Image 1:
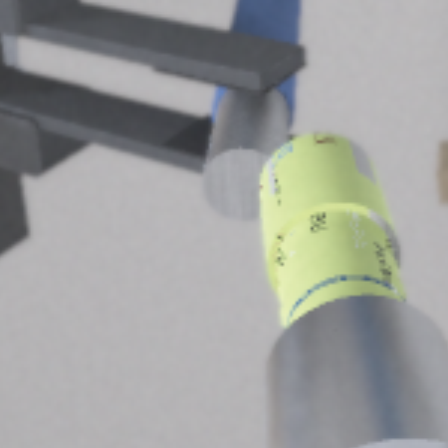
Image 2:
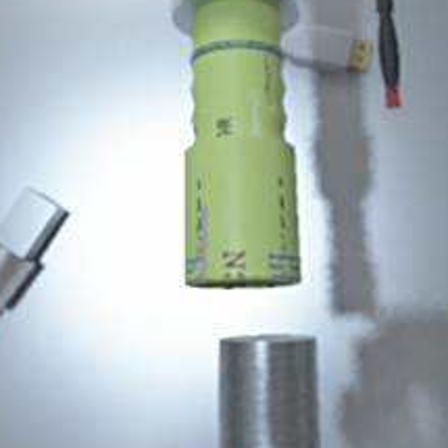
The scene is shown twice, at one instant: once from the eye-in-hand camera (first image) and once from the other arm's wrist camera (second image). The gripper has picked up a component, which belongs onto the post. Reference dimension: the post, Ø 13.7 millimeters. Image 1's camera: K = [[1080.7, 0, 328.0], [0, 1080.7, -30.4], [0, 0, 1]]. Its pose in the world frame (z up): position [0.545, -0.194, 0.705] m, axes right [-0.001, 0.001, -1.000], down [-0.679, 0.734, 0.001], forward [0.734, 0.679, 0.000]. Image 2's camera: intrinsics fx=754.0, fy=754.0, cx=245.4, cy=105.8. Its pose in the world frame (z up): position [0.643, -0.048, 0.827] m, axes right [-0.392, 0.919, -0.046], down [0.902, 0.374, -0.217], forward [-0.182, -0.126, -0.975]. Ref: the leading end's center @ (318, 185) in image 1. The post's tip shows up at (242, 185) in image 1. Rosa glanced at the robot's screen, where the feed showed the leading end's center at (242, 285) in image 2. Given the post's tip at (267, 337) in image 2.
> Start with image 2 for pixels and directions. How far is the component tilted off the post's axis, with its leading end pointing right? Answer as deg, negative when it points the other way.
1

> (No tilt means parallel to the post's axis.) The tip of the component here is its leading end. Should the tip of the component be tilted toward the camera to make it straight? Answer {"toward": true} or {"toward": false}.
{"toward": false}

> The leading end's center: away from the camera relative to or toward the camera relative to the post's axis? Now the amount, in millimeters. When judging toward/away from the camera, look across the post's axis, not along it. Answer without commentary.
away, 13 mm

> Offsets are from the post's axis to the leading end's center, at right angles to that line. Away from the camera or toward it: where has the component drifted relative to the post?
Away from it
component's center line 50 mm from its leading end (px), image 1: (363, 400)
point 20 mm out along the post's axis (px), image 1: (232, 254)
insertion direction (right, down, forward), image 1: [0.00, -0.32, 0.95]
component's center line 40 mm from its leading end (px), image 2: (236, 49)
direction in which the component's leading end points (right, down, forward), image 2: [0.03, 0.94, -0.33]
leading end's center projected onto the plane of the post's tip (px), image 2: (243, 331)
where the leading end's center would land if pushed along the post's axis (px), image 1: (318, 164)

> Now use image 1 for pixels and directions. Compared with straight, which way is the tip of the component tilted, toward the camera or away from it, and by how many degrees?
Away from the camera, 2°

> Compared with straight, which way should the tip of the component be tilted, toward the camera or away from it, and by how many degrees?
Toward the camera, 2°
